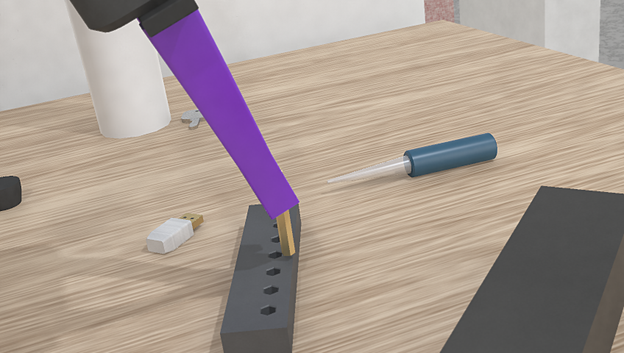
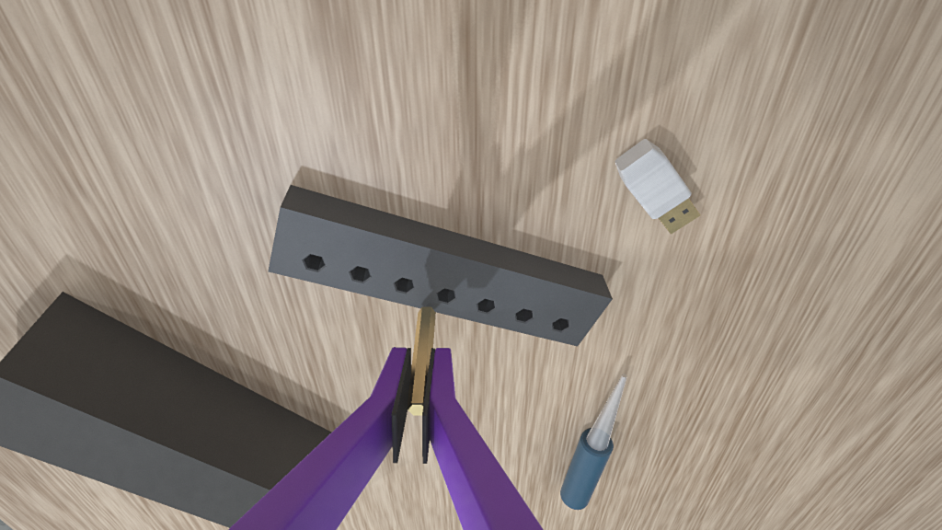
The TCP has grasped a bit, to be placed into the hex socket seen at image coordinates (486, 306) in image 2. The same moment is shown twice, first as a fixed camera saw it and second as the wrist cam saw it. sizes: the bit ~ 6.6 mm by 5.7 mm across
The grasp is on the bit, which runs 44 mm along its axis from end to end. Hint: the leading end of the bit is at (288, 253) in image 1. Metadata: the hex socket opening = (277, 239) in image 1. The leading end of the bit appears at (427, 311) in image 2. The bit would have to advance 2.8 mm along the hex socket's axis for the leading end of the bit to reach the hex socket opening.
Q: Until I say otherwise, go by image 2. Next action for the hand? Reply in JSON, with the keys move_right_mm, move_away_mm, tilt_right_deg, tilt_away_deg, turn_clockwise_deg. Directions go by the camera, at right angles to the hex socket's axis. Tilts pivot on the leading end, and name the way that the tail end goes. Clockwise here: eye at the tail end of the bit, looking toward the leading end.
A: {"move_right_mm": 22.3, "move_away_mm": 1.6, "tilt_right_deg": 3, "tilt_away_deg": 1, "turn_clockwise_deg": 20}

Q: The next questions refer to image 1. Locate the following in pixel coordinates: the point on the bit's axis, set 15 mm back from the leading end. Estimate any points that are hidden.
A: (284, 225)

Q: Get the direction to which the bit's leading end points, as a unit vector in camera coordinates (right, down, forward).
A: [0.12, 0.89, 0.44]

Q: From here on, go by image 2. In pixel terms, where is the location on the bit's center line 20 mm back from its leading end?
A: (423, 351)

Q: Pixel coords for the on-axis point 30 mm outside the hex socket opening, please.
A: (493, 368)

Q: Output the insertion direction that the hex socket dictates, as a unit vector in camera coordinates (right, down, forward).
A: [-0.06, -0.62, 0.79]

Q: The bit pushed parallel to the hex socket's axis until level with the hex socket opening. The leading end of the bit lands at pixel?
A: (427, 306)

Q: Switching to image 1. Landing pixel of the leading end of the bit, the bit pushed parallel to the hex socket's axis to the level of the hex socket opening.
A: (289, 258)
